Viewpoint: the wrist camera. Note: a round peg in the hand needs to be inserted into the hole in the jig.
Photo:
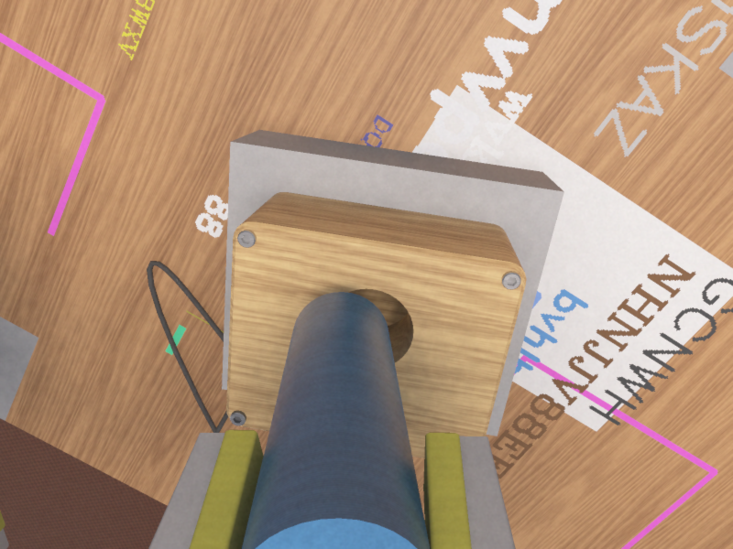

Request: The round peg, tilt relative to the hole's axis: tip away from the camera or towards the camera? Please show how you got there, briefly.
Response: Tip at (340,337)
50 mm back along its center line: (339,423)
If it were straight, that would be at (310,435)
The difference has a component of 17.4 px towards the camera
At about 3.41 px/mm, that's 17.4 / 3.41 = 5.1 mm
Its back end leans asin(5.1 / 50) = 6° that way, so its tip points away from the camera
=> Away
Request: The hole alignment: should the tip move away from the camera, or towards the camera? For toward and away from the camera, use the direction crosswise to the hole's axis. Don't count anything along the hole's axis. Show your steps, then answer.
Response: Tip at (340,337), hole at (368,330)
Gap along the axis ≈ 12.6 mm
Pushed straight in, it lands at (346,319)
Its miss has a component of 4.6 px towards the camera
Scale that way ≈ 2.56 px/mm
Offset = 4.6 / 2.56 = 1.8 mm
=> Away
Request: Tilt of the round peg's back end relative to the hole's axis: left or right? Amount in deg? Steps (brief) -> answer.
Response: Tip at (340,337)
50 mm back along its center line: (339,423)
If it were straight, that would be at (310,435)
The difference has a component of 24.4 px right
At about 4.21 px/mm, that's 24.4 / 4.21 = 5.8 mm
Its back end leans asin(5.8 / 50) = 7° that way, so its tip points left
=> Right, 7°
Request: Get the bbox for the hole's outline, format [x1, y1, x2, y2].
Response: [323, 288, 413, 369]
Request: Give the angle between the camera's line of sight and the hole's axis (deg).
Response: 28°
